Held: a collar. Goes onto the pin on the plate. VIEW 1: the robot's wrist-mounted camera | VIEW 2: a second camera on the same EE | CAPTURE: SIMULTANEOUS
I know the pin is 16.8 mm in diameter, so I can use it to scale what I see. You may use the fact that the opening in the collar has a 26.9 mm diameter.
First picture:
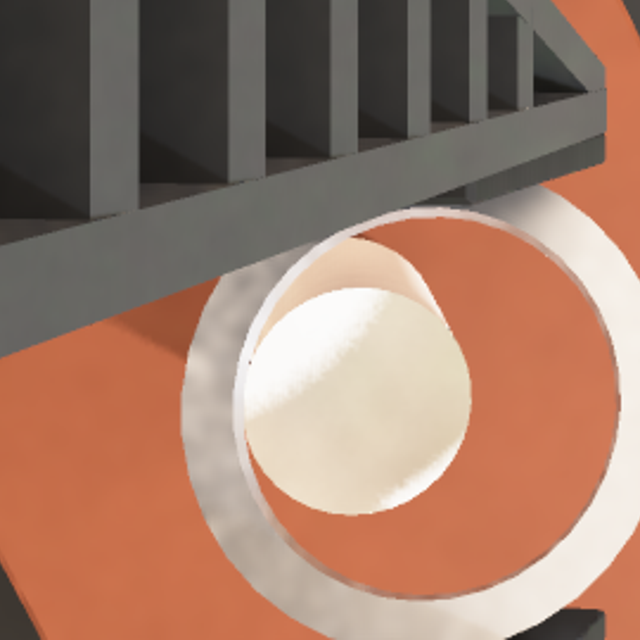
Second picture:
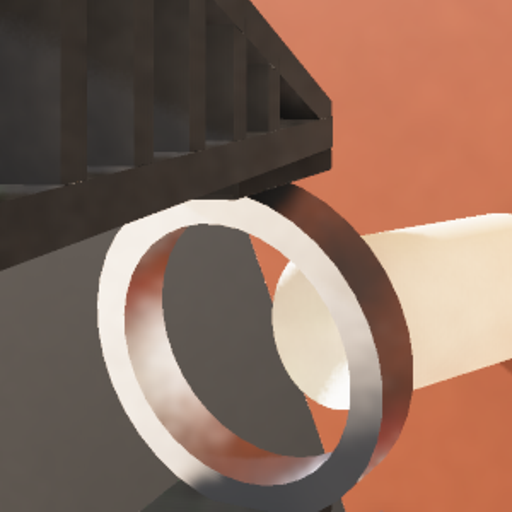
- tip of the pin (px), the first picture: [358, 401]
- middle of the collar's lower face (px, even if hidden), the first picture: [431, 402]
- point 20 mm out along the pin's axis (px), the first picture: [371, 462]
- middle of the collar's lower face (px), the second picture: [267, 332]
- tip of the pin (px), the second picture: [334, 325]
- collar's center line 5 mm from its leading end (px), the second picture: [238, 352]
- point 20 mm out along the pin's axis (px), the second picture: [192, 360]
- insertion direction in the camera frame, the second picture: [0.60, 0.00, 0.80]
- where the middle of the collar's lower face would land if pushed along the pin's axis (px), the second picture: [296, 325]
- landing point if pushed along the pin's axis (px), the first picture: [426, 390]
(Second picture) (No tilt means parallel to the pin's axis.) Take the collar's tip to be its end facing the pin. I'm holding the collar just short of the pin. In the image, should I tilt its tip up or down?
Down
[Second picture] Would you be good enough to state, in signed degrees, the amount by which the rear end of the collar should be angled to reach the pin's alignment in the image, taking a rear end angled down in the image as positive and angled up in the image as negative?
-14°
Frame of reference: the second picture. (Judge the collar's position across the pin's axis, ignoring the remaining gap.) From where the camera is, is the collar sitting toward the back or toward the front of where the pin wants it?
back
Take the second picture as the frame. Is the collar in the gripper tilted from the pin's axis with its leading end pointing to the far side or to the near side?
far side
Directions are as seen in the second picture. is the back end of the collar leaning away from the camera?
no
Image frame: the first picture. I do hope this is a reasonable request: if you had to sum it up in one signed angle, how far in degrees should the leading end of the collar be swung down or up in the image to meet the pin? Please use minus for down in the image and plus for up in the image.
+13°
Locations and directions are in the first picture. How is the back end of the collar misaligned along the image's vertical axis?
Tilted up
